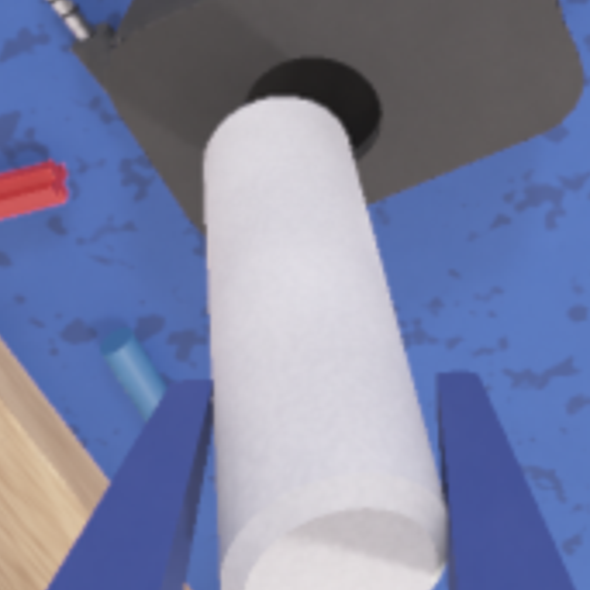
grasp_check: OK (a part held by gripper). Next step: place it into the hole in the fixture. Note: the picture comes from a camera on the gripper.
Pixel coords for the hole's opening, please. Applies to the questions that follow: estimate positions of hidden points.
(313, 117)
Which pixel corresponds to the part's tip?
(276, 153)
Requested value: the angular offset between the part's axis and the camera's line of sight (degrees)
33 deg
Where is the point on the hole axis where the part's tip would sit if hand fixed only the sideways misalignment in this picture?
(310, 145)
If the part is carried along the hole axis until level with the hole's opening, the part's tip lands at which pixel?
(281, 125)
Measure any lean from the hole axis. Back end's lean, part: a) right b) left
a
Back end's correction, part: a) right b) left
b
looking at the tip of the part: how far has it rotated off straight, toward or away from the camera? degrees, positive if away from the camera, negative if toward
+2°
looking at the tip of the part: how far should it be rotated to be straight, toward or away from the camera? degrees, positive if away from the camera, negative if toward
-2°
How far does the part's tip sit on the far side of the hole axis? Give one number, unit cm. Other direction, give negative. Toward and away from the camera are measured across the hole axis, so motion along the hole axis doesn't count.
+0.2
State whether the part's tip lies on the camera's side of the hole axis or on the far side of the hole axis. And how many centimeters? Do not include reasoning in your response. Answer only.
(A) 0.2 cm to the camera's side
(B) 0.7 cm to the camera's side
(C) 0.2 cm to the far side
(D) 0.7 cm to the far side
C
